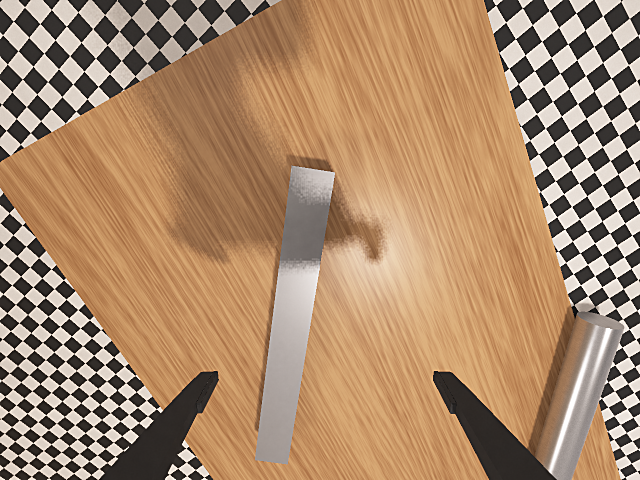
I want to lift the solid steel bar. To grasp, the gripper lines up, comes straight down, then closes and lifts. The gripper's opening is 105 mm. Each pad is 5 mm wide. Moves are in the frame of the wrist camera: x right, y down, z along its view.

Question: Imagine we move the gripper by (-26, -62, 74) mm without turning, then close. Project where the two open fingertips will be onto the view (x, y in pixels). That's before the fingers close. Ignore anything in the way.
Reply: (219, 246) and (359, 245)

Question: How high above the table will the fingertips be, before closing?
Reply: 11 mm

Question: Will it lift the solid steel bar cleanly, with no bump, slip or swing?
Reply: No

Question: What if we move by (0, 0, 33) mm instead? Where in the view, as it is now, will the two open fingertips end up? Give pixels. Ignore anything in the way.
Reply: (237, 349) and (411, 349)

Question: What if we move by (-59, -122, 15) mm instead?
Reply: (119, 138) and (311, 135)

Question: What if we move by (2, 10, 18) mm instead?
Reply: (233, 378) and (423, 378)

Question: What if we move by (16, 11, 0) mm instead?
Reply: (251, 397) and (466, 397)
